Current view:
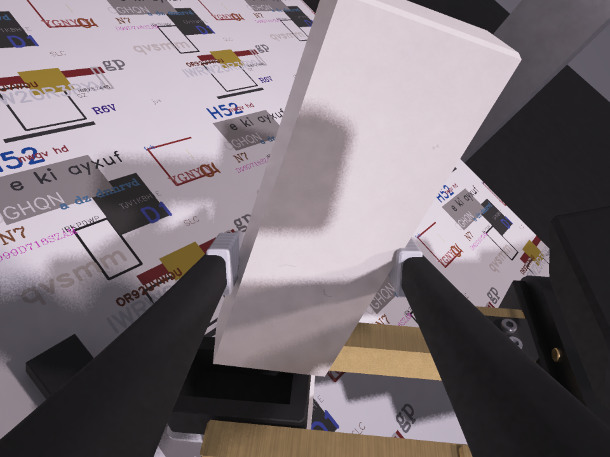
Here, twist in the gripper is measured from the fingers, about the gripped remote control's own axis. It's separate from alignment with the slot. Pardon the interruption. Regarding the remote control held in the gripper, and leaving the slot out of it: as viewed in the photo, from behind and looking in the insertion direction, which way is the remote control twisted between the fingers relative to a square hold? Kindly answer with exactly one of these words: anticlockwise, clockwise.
anticlockwise
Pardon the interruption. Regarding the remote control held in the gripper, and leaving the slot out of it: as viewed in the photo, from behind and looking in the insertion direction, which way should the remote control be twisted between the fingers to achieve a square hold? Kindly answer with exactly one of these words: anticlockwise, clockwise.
clockwise
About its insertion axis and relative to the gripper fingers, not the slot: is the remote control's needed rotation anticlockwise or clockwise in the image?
clockwise
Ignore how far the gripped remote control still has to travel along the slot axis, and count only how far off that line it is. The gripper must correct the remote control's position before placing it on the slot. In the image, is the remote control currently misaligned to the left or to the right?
To the right
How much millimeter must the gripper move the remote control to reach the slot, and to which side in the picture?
12.1 mm to the left
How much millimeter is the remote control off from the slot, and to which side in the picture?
12.1 mm to the right
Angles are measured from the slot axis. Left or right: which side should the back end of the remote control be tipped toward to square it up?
Left
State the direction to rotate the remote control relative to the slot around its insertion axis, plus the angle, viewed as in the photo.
clockwise, 9°
